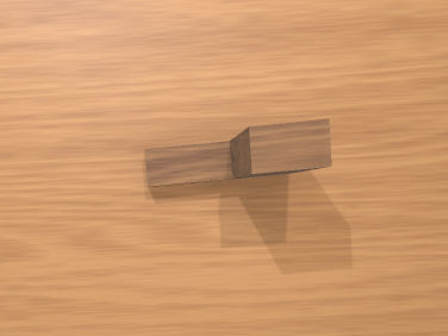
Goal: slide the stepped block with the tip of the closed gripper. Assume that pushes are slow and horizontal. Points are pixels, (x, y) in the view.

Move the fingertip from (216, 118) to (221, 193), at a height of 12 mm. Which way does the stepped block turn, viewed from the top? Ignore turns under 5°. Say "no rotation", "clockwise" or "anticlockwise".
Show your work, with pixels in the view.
In the view, it goes mostly down.
The center of mass is at (252, 156). Projected to the push's height, it's at (246, 158).
The push's line passes left of the center of mass.
Pushing down, left of the center of mass, turns it counterclockwise.
Answer: anticlockwise
